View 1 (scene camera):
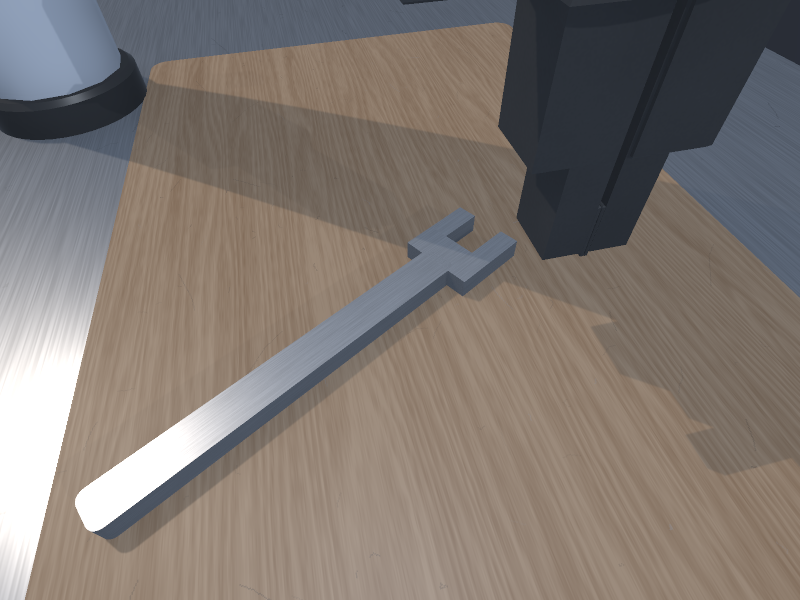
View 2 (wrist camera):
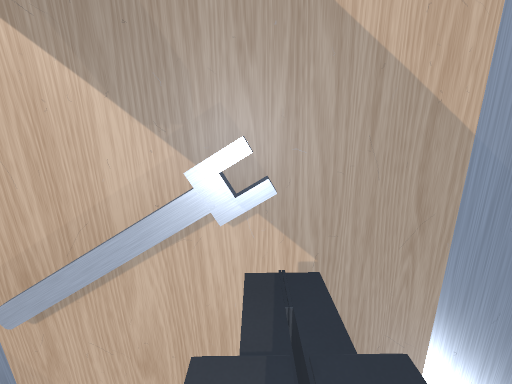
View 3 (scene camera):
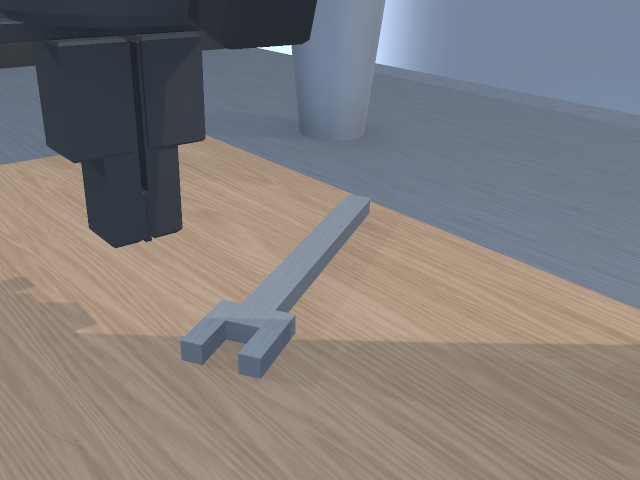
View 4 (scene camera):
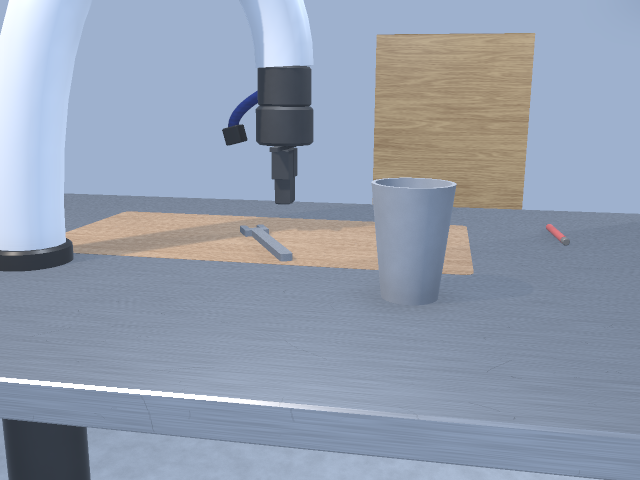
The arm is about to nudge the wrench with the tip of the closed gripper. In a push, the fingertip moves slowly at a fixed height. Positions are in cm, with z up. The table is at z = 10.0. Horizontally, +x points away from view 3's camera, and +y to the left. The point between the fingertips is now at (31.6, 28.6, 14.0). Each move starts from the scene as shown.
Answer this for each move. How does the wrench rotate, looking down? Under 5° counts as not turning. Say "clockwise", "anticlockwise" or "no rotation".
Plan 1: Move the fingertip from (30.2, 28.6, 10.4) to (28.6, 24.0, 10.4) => anticlockwise
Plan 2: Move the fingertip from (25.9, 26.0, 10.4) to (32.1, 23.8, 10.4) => no rotation
